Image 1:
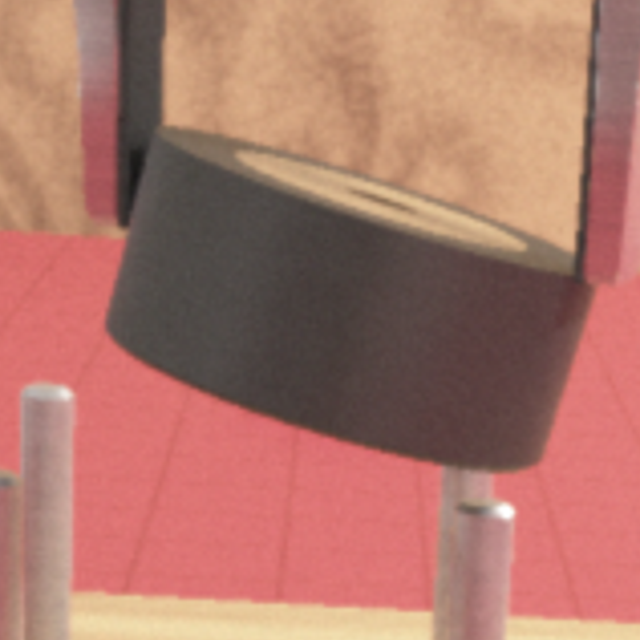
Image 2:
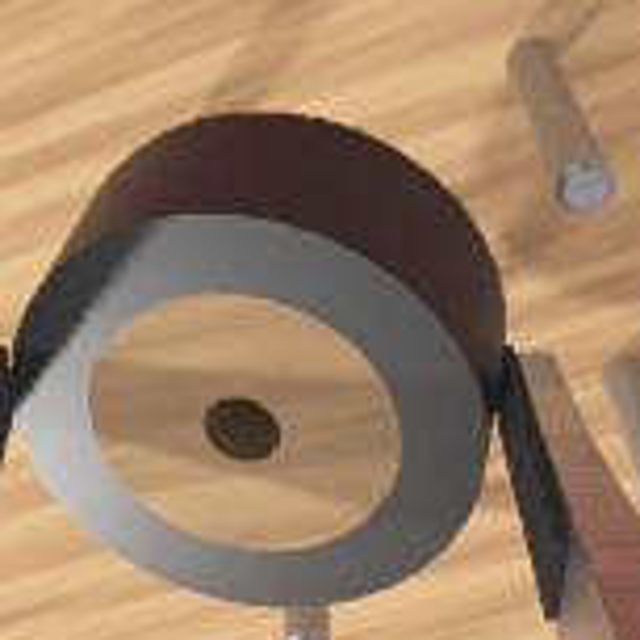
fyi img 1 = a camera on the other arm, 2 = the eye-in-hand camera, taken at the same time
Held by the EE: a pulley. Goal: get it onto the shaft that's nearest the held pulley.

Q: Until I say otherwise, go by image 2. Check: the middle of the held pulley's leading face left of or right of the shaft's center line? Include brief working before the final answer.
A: Leading end at [285, 310], shaft at [155, 339]
Gap along the axis ≈ 10.1 mm
Pushed straight on, it lands at [284, 265]
Its miss has a component of 125.4 px right
Scale that way ≈ 9.26 px/mm
Offset = 125.4 / 9.26 = 13.5 mm
Final answer: Right

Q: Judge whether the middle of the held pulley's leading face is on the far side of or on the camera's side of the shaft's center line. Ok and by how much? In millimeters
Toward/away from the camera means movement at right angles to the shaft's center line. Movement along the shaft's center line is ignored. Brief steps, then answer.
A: Image 2: leading end at [285, 310], shaft at [155, 339]
Image 1: leading end at [324, 397], shaft at [484, 502]
Let g be the gap along the axis, d the offset away from image 2's camera, and s the offset to the right in image 2
s ≈ 13.5 mm
In image 2 it looks -4.5 mm out along the axis: 0.49 g + 0.87 d - 0.07 s = -4.5
In image 1 it looks 9.1 mm out along the axis: 0.98 g + 0.19 d + 0.08 s = 9.1
Solving: g = 10.1 mm, d = -9.8 mm
Final answer: Camera's side, 9.8 mm

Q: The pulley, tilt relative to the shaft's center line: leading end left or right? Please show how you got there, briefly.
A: Leading end at [285, 310]
10 mm back along its center line: [264, 368]
If it were straight, that would be at [287, 360]
The difference has a component of 21.9 px left
At about 10.47 px/mm, that's 21.9 / 10.47 = 2.1 mm
Its rear end leans asin(2.1 / 10) = 12° that way, so its leading end points right
Final answer: Right

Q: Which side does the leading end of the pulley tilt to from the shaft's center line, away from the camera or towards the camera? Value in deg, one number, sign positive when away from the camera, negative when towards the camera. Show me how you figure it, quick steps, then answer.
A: Leading end at [285, 310]
10 mm back along its center line: [264, 368]
If it were straight, that would be at [287, 360]
The difference has a component of 10.1 px away from the camera
At about 9.13 px/mm, that's 10.1 / 9.13 = 1.1 mm
Its rear end leans asin(1.1 / 10) = 6° that way, so its leading end points towards the camera
Final answer: -6
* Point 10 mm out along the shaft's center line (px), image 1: [490, 403]
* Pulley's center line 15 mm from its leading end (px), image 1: [368, 248]
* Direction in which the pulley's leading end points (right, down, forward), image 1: [-0.31, 0.91, 0.28]
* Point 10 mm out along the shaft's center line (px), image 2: [149, 386]
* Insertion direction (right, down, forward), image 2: [0.00, -0.54, 0.84]
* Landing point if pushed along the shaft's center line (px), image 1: [320, 499]

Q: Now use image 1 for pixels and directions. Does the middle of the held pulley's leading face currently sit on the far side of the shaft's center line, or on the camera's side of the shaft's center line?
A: Camera's side

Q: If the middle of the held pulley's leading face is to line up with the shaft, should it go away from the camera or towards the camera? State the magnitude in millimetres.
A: Away, 3.6 mm
